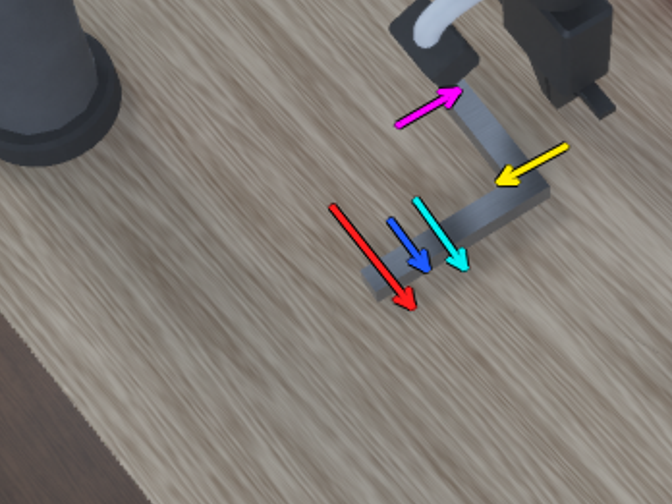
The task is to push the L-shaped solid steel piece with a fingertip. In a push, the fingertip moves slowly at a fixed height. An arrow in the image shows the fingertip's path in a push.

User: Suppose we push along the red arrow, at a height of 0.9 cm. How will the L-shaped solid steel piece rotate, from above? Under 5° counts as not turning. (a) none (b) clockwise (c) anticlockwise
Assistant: c

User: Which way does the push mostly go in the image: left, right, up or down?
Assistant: down
